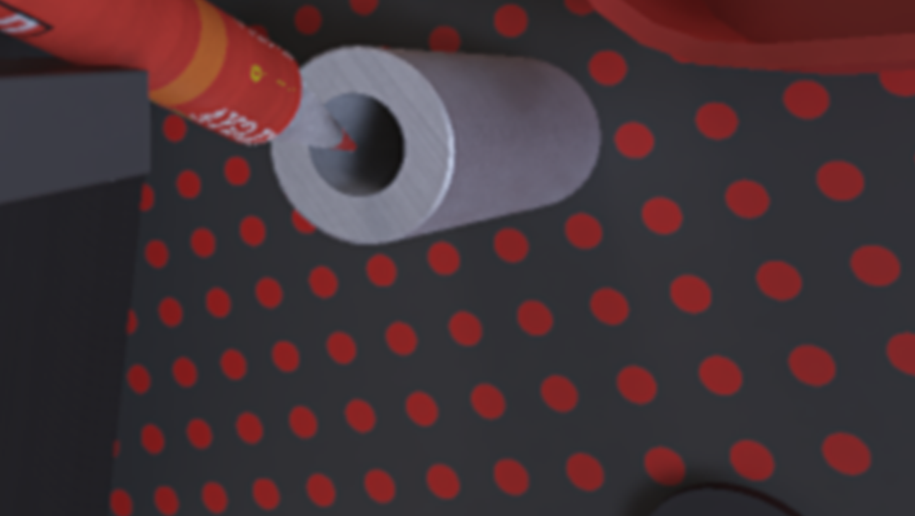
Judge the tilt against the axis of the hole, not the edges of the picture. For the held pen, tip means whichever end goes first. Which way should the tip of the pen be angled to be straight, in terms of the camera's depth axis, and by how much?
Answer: Toward the camera, 4°
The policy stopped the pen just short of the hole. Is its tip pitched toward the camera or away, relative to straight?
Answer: Its tip is pitched away from the camera.
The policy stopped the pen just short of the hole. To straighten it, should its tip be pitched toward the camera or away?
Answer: Its tip should be pitched toward the camera.
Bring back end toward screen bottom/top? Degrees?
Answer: Toward screen bottom, 14°
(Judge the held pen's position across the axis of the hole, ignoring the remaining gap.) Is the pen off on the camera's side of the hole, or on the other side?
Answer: the camera's side
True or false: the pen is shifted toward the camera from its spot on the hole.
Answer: True
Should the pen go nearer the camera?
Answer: No
